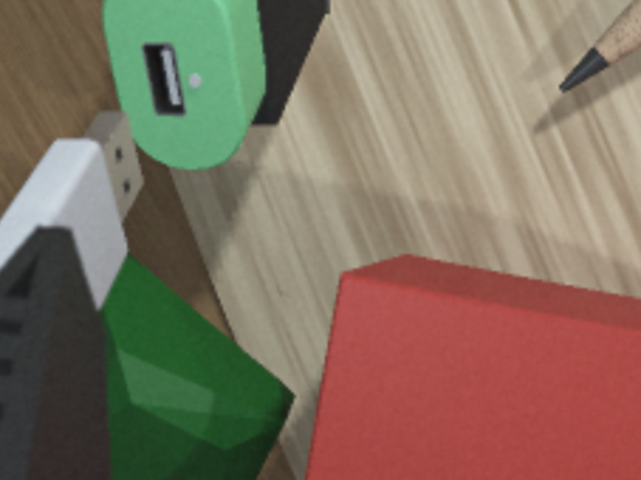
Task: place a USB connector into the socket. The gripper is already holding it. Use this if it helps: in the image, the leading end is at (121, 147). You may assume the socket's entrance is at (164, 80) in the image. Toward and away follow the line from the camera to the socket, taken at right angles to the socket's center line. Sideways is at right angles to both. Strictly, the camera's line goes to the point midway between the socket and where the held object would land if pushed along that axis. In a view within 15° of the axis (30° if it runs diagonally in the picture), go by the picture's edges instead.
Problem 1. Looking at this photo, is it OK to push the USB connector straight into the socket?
Yes. It's lined up and straight, so push it straight in.
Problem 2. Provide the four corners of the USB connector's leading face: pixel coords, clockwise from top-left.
(98, 110), (127, 110), (144, 183), (116, 182)
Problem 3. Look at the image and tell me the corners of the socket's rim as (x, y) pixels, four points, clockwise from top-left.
(143, 45), (172, 44), (185, 114), (157, 114)
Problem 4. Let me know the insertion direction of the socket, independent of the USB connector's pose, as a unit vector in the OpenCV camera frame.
[0.01, -0.53, 0.85]
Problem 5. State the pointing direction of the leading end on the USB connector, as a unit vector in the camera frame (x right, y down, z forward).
[0.00, -0.53, 0.85]
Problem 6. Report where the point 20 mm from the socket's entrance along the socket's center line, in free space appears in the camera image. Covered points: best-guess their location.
(120, 150)
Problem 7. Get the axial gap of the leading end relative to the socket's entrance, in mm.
20
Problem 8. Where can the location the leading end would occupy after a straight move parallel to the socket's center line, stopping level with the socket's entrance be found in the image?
(164, 79)
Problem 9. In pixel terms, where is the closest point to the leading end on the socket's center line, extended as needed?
(121, 148)
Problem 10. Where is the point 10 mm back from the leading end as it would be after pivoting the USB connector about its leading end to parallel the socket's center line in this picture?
(97, 188)
